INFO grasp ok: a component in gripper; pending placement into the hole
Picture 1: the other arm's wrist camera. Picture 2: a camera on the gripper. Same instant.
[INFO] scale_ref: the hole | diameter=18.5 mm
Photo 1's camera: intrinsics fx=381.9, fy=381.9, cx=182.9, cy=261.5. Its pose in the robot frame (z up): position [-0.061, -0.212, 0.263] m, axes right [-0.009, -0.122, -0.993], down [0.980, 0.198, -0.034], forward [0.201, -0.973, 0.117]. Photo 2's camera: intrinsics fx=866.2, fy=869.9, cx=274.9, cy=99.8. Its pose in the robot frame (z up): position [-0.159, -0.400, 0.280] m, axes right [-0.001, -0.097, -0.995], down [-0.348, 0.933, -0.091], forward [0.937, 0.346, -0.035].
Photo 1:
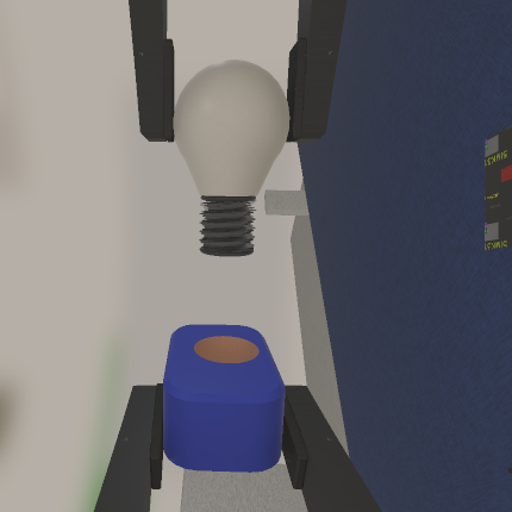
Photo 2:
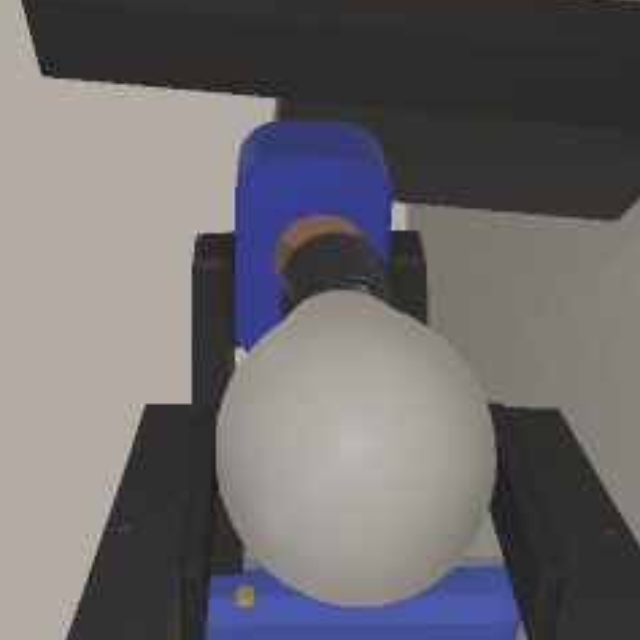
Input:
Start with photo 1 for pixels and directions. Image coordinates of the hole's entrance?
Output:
(226, 348)
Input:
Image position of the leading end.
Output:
(226, 252)
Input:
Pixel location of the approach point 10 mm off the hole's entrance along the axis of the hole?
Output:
(227, 315)
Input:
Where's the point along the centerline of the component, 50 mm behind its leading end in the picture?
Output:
(231, 74)
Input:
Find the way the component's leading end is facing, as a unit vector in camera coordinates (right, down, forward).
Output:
[-0.01, 0.98, 0.20]
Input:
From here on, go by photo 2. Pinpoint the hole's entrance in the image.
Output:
(322, 258)
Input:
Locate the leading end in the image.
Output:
(334, 276)
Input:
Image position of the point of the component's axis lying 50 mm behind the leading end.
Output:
(364, 537)
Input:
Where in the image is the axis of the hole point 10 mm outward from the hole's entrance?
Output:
(324, 287)
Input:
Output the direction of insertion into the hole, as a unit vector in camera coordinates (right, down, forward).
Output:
[0.00, -0.35, 0.94]
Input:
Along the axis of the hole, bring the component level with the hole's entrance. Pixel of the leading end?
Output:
(325, 200)
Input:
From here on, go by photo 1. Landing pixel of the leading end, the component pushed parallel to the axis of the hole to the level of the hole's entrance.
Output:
(224, 332)
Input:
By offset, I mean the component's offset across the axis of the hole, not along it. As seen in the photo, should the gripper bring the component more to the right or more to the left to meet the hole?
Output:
It should bring it more to the right.
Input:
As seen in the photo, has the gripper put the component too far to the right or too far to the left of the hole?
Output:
It has put it too far to the left.
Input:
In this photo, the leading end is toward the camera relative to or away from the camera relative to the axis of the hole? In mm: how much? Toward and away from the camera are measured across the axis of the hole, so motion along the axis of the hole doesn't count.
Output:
away, 12.1 mm
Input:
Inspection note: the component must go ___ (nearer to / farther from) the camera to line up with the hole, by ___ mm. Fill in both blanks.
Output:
Nearer to, 12.1 mm
